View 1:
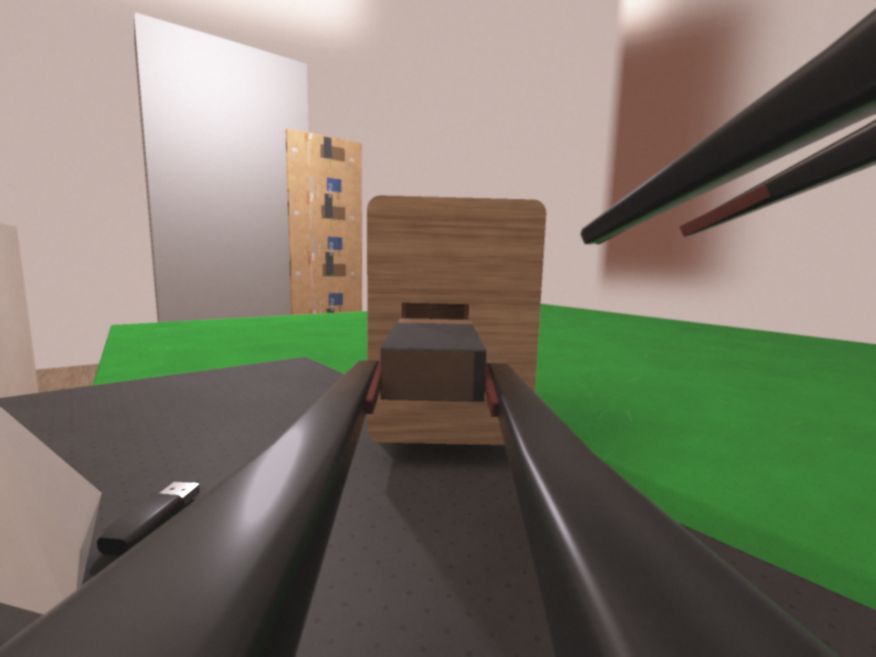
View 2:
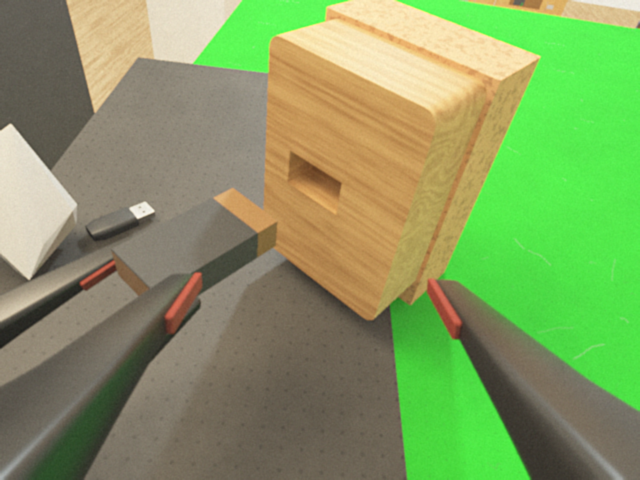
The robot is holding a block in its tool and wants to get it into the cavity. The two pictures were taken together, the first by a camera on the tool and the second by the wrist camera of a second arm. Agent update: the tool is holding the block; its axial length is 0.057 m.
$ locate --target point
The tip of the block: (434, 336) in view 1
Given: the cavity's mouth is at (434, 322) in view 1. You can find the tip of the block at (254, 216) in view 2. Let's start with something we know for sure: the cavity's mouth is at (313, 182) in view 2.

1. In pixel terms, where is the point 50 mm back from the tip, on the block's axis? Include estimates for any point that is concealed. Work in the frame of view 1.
(433, 368)
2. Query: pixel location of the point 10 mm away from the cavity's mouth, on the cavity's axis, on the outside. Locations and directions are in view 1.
(434, 325)
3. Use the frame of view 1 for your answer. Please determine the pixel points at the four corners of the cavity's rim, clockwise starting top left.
(401, 302), (469, 304), (467, 342), (401, 341)
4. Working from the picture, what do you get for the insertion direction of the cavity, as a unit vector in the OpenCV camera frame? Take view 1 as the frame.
[-0.01, -0.16, 0.99]
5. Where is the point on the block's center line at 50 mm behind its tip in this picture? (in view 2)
(152, 274)
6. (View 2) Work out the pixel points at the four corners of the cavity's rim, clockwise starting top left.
(290, 150), (341, 182), (336, 214), (287, 182)
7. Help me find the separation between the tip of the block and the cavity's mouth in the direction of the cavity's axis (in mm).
37.0 mm
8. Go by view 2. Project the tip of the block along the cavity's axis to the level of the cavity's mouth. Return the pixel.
(312, 182)
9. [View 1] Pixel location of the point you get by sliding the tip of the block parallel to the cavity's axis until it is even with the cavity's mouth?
(434, 323)
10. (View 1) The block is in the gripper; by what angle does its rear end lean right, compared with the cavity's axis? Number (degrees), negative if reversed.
-0.2
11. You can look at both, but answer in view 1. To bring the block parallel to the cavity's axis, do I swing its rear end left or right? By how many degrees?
right, 0.2°
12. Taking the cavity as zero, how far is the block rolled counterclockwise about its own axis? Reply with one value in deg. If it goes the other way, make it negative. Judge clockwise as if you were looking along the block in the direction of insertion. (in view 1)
0.0
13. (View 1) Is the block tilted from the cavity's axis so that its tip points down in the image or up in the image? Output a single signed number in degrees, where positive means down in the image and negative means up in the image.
-0.2
